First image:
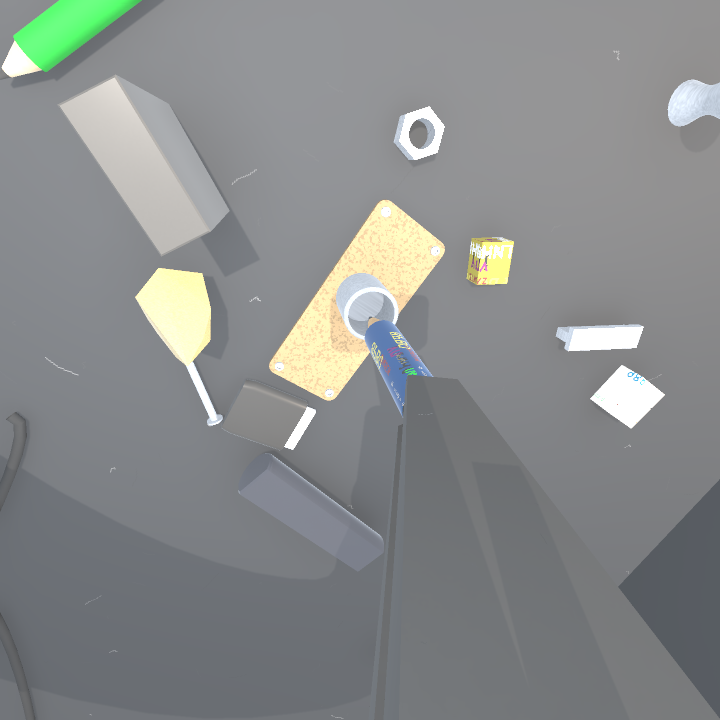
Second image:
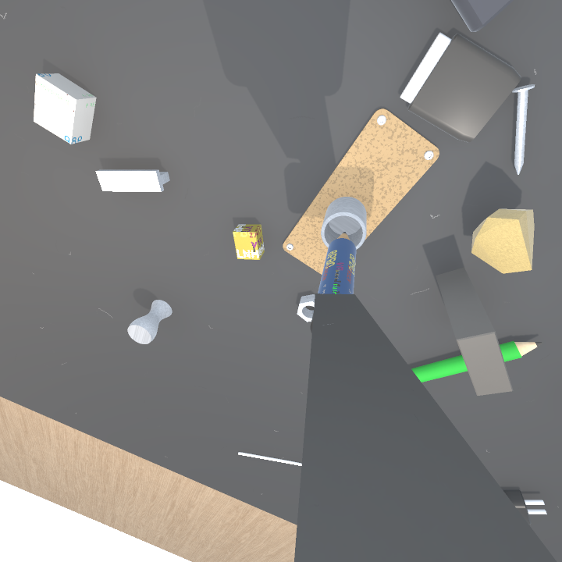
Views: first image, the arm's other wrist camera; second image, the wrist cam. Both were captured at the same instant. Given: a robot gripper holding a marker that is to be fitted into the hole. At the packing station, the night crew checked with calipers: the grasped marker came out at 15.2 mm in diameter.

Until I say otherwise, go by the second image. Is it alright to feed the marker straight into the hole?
Yes. It's lined up and straight, so slide it straight in.
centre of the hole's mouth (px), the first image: (371, 314)
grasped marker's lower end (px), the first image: (370, 317)
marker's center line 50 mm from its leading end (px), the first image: (398, 363)
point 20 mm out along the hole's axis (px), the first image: (381, 329)
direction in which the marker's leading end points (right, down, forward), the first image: [-0.19, -0.43, 0.88]
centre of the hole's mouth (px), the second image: (343, 233)
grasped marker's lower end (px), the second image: (344, 232)
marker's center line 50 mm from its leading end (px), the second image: (338, 275)
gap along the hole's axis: 1.0 mm
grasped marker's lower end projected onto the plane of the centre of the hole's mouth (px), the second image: (344, 232)
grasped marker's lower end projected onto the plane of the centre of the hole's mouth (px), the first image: (369, 317)
